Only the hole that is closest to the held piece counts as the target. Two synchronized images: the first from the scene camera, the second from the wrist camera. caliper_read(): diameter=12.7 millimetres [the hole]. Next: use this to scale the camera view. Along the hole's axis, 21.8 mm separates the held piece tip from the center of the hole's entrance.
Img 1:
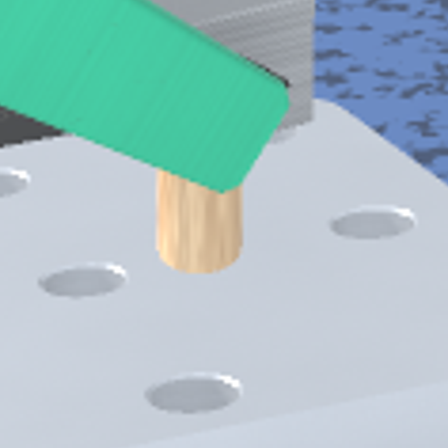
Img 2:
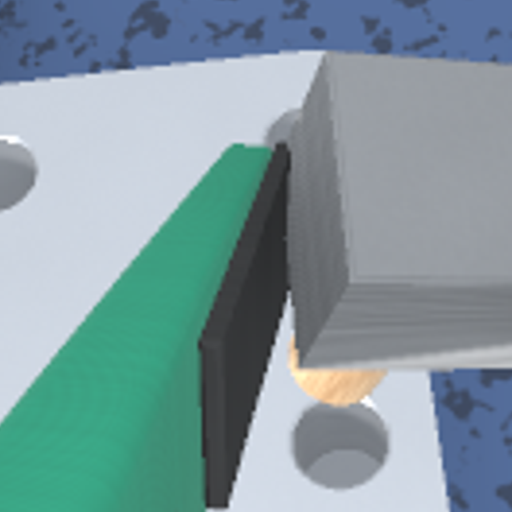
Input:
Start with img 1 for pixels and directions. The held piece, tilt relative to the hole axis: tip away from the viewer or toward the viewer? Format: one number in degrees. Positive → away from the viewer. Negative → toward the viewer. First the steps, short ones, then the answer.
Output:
If it were straight, the held piece would be seen about 68° from end-on
It's seen about 52° from end-on
Its back end leans 68 - 52 = 16° toward the viewer, so its tip points away from the viewer
Answer: +16

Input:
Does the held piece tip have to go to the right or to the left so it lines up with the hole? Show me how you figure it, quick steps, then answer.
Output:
Tip at [200, 247], hole at [193, 392]
Gap along the axis ≈ 21.8 mm
Pushed straight in, it lands at [208, 391]
Its miss has a component of 14.5 px to the right
Scale that way ≈ 7.16 px/mm
Offset = 14.5 / 7.16 = 2.0 mm
Answer: left

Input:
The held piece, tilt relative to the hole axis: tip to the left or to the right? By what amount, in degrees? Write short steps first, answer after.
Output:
Tip at [200, 247]
30 mm back along its center line: [198, 69]
If it were straight, that would be at [188, 41]
The difference has a component of 8.6 px to the right
At about 7.56 px/mm, that's 8.6 / 7.56 = 1.1 mm
Its back end leans asin(1.1 / 30) = 2° that way, so its tip points to the left
Answer: left, 2°
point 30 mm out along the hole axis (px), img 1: [182, 194]
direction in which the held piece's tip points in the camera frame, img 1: [0.10, 0.75, 0.66]
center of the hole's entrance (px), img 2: [340, 440]
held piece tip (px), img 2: [336, 358]
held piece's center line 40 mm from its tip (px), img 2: [443, 196]
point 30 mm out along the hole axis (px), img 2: [329, 345]
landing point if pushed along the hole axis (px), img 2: [343, 426]

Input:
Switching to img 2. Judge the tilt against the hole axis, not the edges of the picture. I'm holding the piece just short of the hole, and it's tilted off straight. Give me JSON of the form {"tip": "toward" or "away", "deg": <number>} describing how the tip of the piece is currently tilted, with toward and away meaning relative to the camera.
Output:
{"tip": "away", "deg": 3}

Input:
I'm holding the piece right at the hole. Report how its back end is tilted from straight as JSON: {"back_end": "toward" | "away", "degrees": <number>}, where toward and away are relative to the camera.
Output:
{"back_end": "toward", "degrees": 3}
